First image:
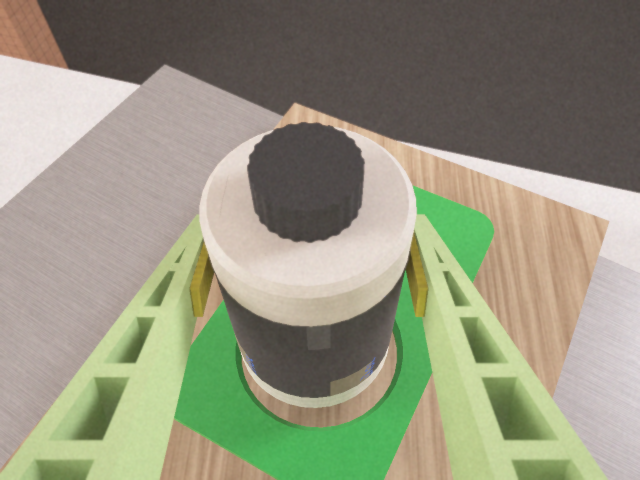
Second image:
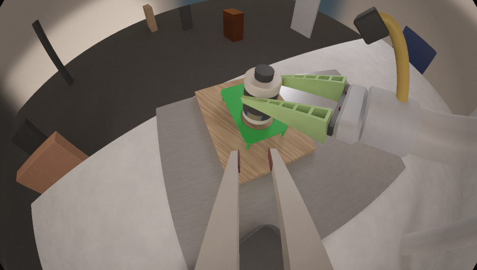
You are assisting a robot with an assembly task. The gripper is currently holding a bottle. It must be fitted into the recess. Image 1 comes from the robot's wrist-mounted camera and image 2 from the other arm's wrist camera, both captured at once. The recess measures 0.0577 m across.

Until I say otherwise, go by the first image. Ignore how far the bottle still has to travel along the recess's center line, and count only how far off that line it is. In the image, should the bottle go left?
No
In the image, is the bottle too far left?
Yes
